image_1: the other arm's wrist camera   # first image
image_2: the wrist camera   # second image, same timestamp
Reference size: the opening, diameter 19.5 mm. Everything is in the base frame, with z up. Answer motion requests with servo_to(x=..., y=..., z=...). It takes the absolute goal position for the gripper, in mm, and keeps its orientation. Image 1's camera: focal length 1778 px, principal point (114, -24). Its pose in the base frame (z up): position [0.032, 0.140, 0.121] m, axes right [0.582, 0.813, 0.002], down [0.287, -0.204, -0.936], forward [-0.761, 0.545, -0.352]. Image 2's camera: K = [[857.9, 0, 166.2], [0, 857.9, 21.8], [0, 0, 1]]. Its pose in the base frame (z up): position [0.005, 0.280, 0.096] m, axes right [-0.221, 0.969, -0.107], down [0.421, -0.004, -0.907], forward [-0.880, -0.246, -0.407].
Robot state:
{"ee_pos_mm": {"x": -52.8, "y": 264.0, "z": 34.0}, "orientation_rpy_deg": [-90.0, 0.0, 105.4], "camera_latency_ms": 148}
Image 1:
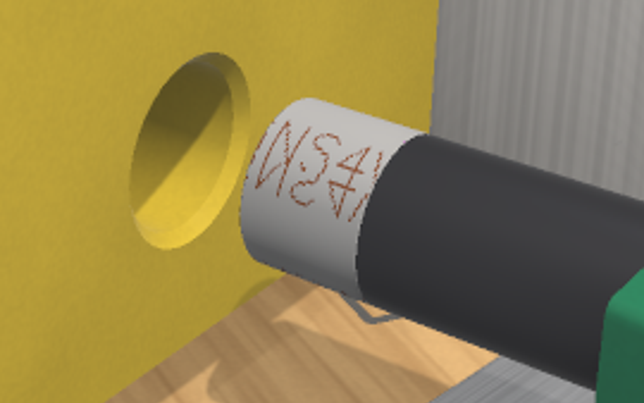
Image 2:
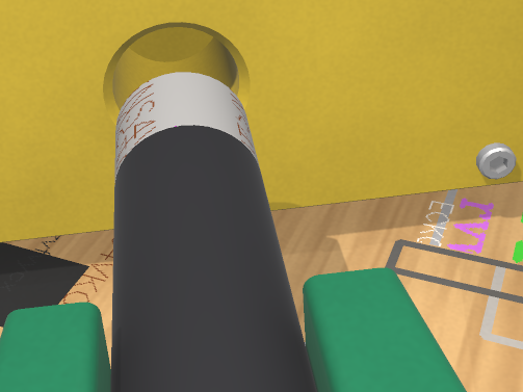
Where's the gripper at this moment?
{"x": -52.8, "y": 264.0, "z": 34.0}
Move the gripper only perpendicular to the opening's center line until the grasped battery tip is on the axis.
servo_to(x=-52.8, y=264.0, z=33.6)
